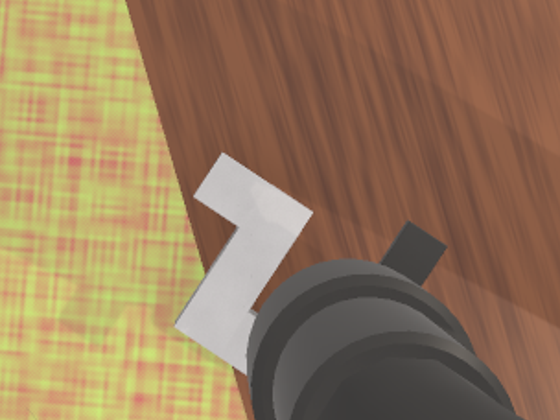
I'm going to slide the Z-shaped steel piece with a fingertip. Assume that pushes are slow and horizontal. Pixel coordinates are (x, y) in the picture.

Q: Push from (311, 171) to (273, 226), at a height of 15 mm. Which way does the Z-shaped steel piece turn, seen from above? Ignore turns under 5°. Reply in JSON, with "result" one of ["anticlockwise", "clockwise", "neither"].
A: {"result": "neither"}
